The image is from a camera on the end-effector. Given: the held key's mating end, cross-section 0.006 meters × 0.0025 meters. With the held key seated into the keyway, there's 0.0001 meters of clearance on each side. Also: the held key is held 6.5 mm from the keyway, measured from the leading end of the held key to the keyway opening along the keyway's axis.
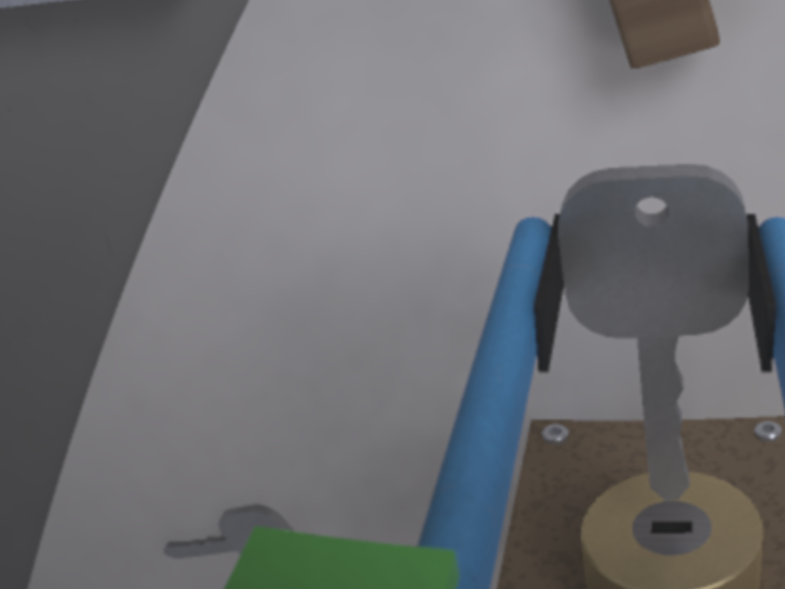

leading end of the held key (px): [671, 495]
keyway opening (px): [671, 527]
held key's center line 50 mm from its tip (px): [651, 201]
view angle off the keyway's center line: 44 deg
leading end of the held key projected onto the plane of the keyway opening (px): [672, 524]
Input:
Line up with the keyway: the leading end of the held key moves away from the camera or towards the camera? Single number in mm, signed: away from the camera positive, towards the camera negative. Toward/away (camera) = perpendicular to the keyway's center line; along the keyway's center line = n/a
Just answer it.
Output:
-0.8
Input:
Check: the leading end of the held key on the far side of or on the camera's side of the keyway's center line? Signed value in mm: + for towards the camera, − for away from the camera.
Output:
-0.8
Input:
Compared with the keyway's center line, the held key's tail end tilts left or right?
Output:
left
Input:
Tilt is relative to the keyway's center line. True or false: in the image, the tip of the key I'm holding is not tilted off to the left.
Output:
True
